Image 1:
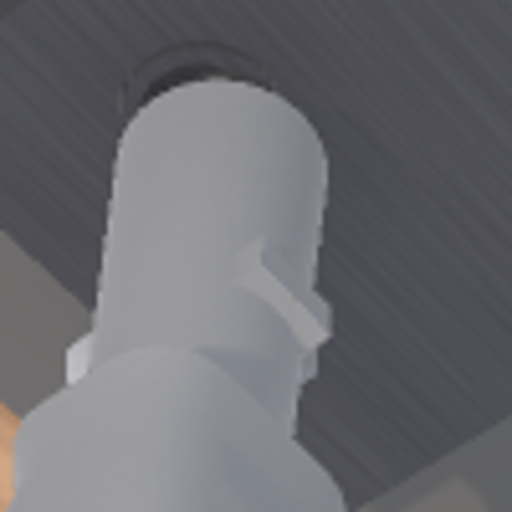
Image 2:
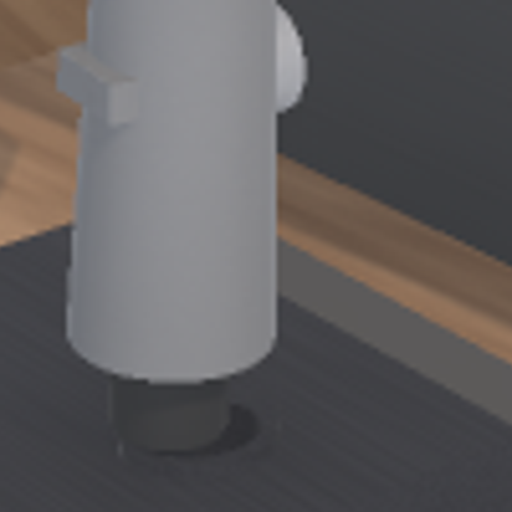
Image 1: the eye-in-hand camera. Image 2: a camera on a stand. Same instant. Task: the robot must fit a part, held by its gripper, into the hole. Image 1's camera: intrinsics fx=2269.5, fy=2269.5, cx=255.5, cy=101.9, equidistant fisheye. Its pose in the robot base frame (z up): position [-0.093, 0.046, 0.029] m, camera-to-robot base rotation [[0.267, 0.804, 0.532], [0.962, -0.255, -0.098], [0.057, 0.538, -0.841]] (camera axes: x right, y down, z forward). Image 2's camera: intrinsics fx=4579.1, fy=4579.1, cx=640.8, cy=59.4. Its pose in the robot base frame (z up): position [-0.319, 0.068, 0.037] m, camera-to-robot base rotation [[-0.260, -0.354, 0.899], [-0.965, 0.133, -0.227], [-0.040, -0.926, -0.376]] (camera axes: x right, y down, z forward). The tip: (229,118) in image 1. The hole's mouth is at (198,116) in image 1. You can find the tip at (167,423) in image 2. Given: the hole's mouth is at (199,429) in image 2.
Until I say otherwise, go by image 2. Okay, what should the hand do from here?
Tilt the part's back end 6° to the left and 4° away from the viewer, pivoting on its tip. Move the part 2.4 mm to the right. Then push it straight in.
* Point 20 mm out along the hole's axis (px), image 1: (208,265)
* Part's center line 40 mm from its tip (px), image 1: (187,428)
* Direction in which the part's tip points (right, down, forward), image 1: [0.06, -0.50, 0.87]
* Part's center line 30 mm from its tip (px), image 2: (180,78)
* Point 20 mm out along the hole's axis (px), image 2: (179,196)
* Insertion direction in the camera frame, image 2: [0.04, 0.93, 0.38]
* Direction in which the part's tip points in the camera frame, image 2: [-0.07, 0.90, 0.42]
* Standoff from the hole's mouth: 0.7 mm
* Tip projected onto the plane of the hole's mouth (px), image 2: (168,431)
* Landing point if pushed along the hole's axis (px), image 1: (228,113)
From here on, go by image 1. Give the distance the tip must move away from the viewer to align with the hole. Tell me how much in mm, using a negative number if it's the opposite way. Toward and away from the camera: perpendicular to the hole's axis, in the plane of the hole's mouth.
0.0
